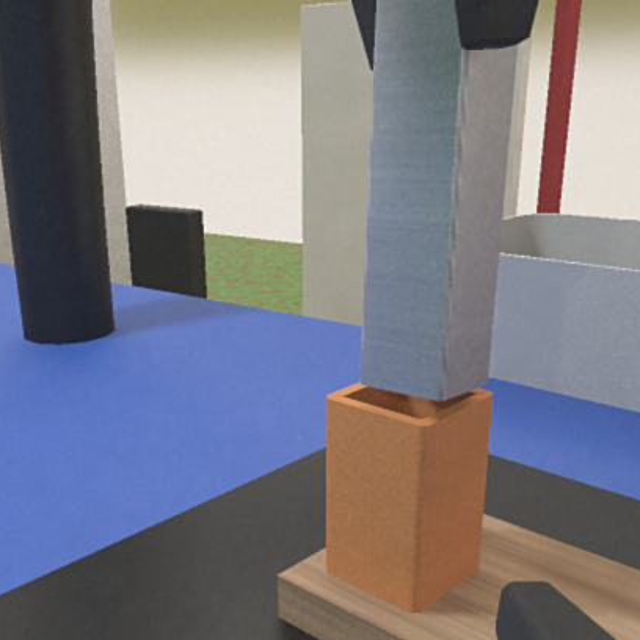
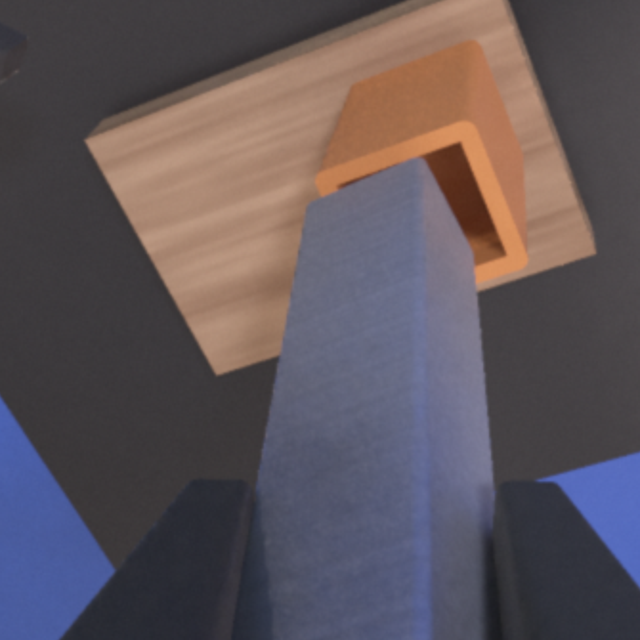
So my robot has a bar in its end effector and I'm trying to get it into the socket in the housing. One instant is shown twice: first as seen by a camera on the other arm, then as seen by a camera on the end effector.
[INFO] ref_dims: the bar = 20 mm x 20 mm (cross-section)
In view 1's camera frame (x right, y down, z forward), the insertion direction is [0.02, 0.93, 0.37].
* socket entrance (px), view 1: [409, 394]
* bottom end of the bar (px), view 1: [423, 383]
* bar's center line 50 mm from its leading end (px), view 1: [440, 130]
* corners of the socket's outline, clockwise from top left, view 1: [341, 396], [399, 373], [477, 393], [421, 419]
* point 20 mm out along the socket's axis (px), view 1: [413, 303]
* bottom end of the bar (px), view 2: [390, 232]
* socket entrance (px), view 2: [422, 221]
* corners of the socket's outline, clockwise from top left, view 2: [336, 185], [460, 141], [507, 256], [387, 295]
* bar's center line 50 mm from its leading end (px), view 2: [382, 446]
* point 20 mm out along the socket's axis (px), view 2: [413, 281]
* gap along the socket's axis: 4.0 mm
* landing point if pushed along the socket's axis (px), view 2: [392, 221]
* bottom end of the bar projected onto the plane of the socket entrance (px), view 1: [422, 401]
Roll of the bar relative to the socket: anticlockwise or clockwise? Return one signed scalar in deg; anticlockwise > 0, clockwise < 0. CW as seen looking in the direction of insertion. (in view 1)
3
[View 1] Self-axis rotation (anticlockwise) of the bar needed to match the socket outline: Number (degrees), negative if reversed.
-3
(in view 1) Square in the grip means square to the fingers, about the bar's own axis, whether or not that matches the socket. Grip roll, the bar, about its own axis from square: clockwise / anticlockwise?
anticlockwise
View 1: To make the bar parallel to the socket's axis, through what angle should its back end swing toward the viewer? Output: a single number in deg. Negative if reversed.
5
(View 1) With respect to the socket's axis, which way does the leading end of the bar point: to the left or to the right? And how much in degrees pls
left, 1°
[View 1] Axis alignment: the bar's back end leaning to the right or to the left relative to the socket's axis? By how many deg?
right, 1°
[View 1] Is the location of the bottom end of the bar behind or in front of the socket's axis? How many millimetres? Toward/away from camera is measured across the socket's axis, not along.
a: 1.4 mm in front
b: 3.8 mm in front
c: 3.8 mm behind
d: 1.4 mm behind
b
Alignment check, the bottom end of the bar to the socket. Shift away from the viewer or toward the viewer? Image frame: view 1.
away
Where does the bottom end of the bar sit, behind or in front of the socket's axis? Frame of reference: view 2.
behind
